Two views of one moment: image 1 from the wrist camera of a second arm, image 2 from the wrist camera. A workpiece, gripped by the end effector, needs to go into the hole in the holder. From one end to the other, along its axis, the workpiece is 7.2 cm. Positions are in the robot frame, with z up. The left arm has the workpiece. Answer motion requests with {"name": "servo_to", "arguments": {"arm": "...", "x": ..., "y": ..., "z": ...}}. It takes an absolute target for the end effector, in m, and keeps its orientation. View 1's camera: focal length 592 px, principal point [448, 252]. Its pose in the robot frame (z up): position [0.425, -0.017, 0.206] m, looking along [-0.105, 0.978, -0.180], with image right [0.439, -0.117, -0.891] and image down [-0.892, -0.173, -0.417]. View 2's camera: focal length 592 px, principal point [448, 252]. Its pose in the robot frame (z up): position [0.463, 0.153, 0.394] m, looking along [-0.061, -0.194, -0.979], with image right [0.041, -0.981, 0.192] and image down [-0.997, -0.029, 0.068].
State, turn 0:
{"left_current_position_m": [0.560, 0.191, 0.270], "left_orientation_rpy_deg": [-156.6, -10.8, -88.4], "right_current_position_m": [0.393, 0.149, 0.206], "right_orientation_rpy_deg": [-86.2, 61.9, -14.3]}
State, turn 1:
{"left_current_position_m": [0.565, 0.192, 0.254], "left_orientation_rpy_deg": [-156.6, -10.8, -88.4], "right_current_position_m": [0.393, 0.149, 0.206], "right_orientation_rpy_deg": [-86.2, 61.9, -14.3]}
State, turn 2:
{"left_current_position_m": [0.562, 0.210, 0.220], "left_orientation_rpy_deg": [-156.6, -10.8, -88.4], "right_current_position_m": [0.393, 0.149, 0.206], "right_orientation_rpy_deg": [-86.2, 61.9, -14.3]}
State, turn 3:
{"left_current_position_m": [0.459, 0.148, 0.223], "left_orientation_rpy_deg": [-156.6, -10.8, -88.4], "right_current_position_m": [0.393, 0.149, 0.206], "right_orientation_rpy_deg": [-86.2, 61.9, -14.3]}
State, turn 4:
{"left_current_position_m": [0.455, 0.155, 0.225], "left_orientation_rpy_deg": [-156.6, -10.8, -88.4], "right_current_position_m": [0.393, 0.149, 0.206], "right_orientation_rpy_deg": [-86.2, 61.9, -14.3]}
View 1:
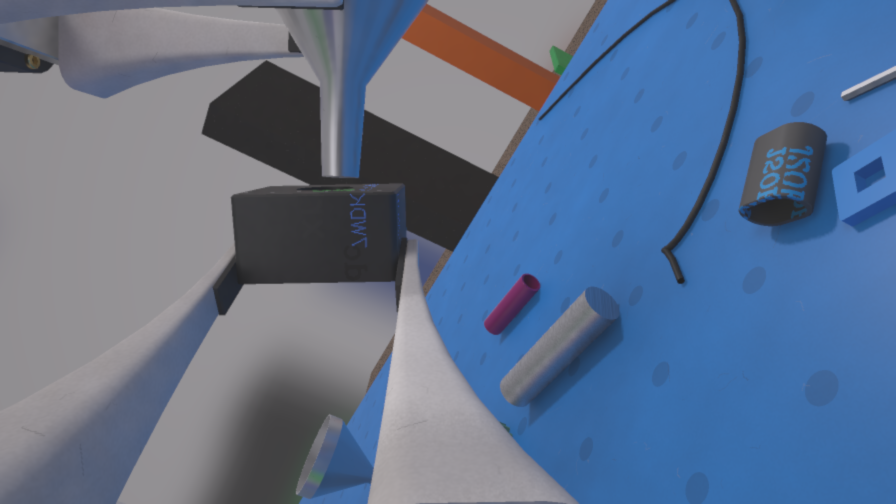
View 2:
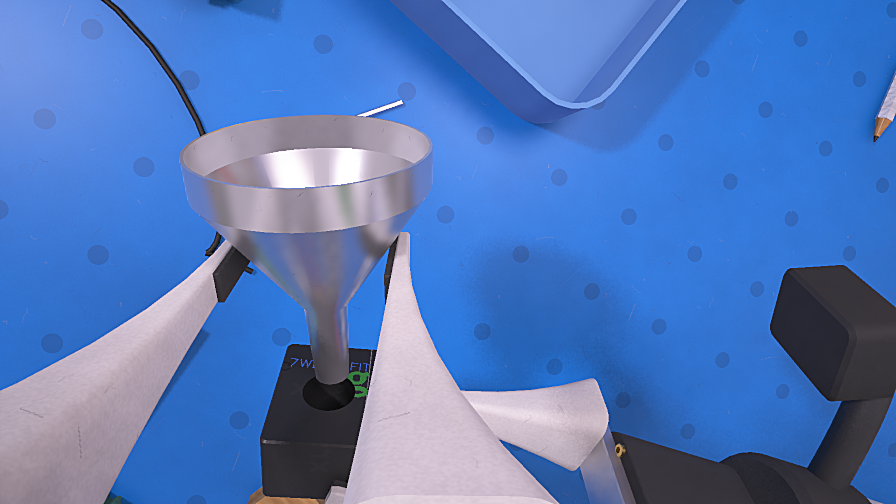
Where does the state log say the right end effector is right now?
[0.393, 0.149, 0.206]
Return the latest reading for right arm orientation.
[-86.2, 61.9, -14.3]
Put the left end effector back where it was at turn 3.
{"name": "servo_to", "arguments": {"arm": "left", "x": 0.459, "y": 0.148, "z": 0.223}}
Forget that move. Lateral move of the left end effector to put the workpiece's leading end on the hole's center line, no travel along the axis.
{"name": "servo_to", "arguments": {"arm": "left", "x": 0.453, "y": 0.156, "z": 0.229}}
